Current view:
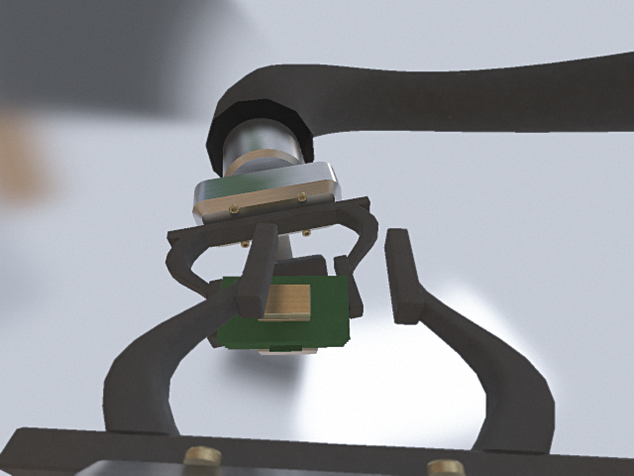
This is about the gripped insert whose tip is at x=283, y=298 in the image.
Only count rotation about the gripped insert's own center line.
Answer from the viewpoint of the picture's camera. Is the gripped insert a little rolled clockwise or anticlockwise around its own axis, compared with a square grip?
clockwise
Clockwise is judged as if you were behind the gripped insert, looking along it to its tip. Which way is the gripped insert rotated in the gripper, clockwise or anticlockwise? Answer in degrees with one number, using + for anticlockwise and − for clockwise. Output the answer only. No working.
10.6
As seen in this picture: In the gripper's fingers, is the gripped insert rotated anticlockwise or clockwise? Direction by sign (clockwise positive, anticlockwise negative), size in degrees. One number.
10.6
